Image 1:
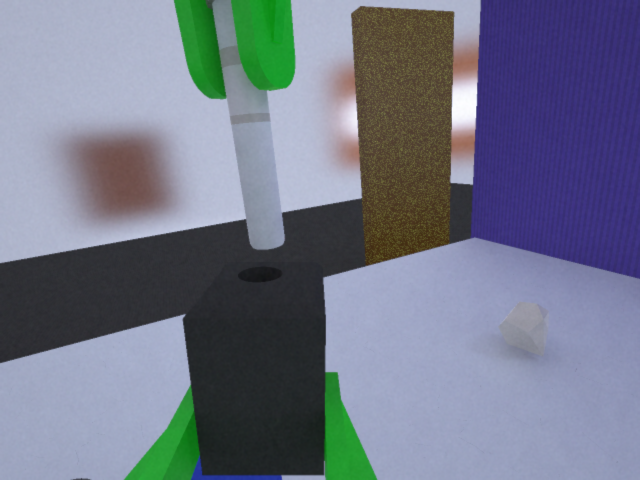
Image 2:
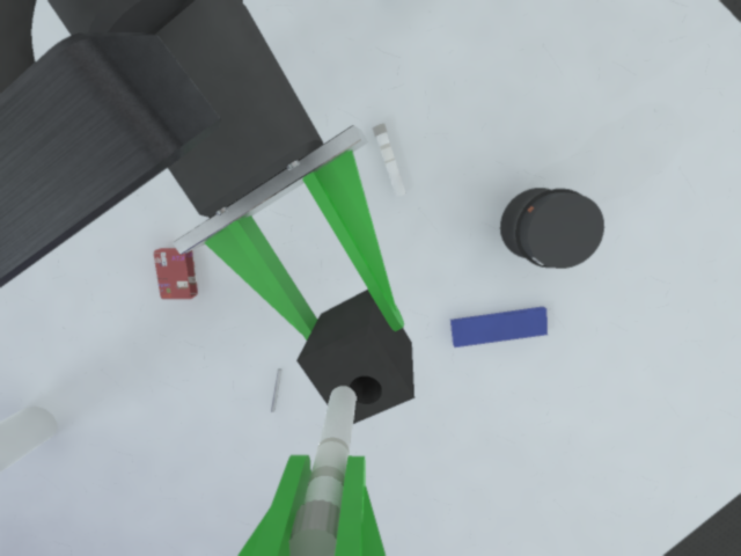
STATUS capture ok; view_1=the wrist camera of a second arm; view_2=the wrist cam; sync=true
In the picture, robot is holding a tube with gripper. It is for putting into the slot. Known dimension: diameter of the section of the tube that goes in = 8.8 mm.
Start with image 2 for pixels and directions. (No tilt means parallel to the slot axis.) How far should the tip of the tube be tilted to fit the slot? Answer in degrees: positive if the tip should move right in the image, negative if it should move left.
+2°

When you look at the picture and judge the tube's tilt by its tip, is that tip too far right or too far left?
The tip is too far left.

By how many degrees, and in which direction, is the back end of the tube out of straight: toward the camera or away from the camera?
5°, toward the camera

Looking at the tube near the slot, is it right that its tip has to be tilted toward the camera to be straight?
Yes

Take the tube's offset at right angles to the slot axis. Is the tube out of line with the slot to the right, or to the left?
left

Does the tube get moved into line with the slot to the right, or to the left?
right

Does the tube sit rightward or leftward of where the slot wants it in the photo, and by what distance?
Leftward, 7 mm

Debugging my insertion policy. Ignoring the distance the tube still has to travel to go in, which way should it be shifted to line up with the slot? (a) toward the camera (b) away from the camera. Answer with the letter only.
b

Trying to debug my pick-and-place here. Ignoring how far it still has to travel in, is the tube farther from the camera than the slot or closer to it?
Closer
